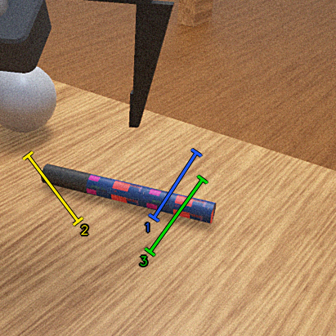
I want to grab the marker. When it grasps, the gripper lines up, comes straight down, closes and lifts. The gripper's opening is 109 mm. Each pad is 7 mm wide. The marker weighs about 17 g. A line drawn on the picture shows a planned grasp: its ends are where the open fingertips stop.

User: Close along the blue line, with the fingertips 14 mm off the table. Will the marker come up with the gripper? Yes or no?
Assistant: No
